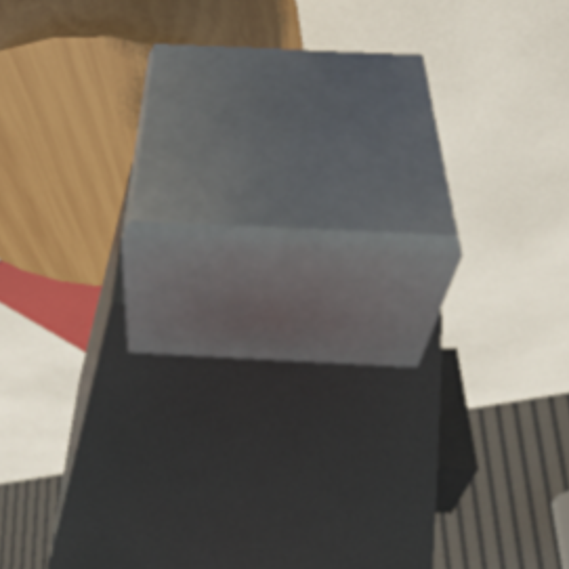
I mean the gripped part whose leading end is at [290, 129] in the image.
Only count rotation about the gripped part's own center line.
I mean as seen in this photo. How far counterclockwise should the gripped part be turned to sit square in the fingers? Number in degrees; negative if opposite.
4
